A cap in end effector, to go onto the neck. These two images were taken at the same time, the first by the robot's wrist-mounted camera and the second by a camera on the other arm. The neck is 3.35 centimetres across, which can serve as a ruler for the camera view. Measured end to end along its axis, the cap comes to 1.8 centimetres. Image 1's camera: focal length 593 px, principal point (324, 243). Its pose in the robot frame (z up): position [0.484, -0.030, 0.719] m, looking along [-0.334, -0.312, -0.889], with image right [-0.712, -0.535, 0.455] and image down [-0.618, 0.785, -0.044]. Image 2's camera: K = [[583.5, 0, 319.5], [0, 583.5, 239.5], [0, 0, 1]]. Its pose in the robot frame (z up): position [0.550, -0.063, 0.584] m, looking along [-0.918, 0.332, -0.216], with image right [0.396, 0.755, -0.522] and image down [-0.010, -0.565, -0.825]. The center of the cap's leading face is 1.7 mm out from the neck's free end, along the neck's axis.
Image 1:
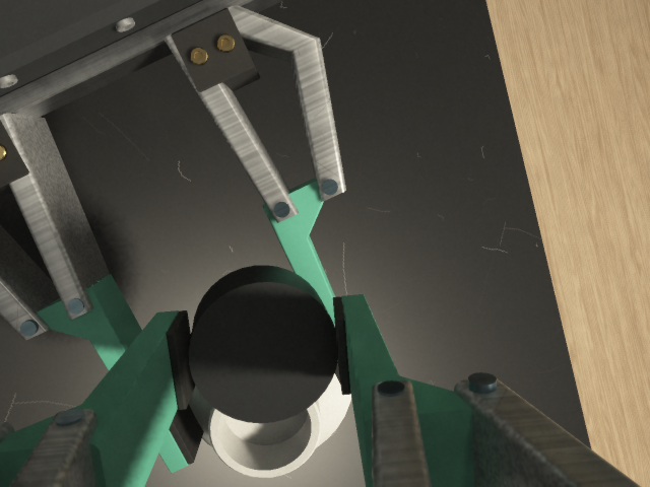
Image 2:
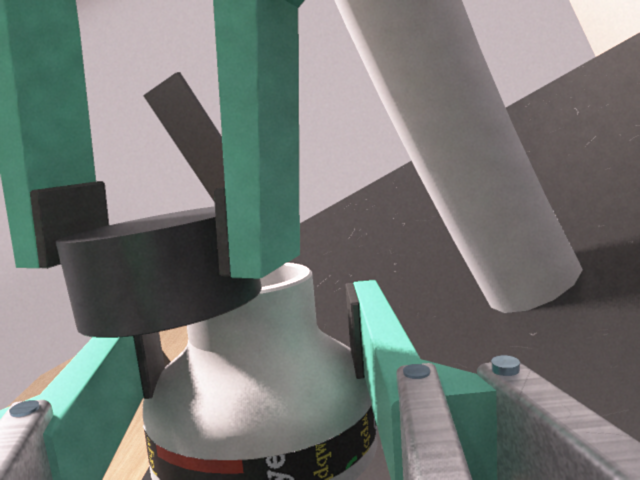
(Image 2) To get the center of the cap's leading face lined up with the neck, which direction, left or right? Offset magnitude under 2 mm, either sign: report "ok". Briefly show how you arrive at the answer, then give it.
Leading end at (172, 306), neck at (247, 276)
Gap along the axis ≈ 1.7 mm
Pushed straight on, it lands at (173, 314)
Its miss has a component of 76.7 px left
Scale that way ≈ 4.35 px/mm
Offset = 76.7 / 4.35 = 17.6 mm
Answer: Right
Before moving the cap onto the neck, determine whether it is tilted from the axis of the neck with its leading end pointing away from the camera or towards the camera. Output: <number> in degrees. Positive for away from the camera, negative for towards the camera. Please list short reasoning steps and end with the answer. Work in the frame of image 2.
Leading end at (172, 306)
10 mm back along its center line: (162, 259)
If it were straight, that would be at (166, 259)
The difference has a component of 0.3 px away from the camera
At about 0.93 px/mm, that's 0.3 / 0.93 = 0.3 mm
Its tail end leans asin(0.3 / 10) = 2° that way, so its leading end points towards the camera
Answer: -2
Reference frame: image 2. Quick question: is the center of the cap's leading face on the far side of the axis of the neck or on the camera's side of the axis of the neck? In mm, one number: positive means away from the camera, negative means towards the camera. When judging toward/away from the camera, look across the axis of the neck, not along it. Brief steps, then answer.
Image 2: leading end at (172, 306), neck at (247, 276)
Image 1: leading end at (261, 330), neck at (265, 429)
Let g be the gap along the axis, d the offset away from image 2's camera, and s the offset to the right in image 2
s ≈ -17.6 mm
In image 2 it looks -4.4 mm out along the axis: 0.98 g + 0.22 d + 0.01 s = -4.4
In image 1 it looks -2.1 mm across the axis (right is positive): 0.61 d - 0.79 s = -2.1
Solving: g = 1.6 mm, d = -26.2 mm
Answer: -26.2
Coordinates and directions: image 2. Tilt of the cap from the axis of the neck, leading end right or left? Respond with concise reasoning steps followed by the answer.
Leading end at (172, 306)
10 mm back along its center line: (162, 259)
If it were straight, that would be at (166, 259)
The difference has a component of 3.9 px left
At about 5.01 px/mm, that's 3.9 / 5.01 = 0.8 mm
Its tail end leans asin(0.8 / 10) = 5° that way, so its leading end points right
Answer: Right
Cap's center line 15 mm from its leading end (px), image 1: (264, 349)
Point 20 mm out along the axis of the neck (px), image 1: (263, 468)
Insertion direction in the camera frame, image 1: [-0.08, -0.22, 0.97]
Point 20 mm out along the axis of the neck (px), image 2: (239, 199)
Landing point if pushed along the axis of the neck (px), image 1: (261, 327)
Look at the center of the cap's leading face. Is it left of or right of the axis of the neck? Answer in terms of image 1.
Left
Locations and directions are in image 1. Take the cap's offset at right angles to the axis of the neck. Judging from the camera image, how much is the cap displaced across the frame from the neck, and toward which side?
2.6 mm toward the left
